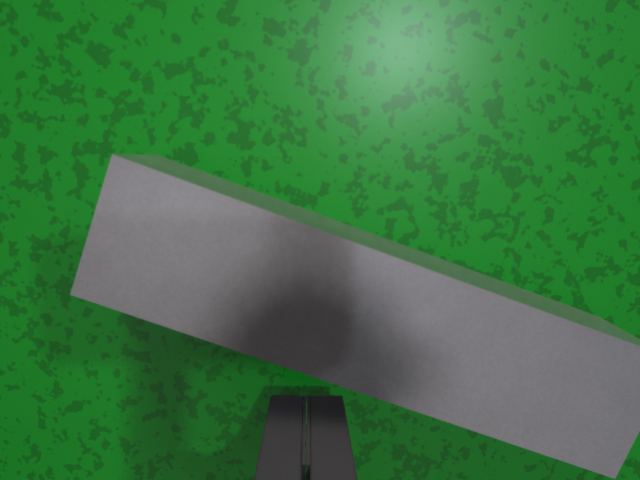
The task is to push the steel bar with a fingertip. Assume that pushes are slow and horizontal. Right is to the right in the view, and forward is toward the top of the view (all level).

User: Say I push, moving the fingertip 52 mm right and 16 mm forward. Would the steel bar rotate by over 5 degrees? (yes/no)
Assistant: yes

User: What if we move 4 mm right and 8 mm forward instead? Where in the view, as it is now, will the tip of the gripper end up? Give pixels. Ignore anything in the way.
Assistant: [322, 385]
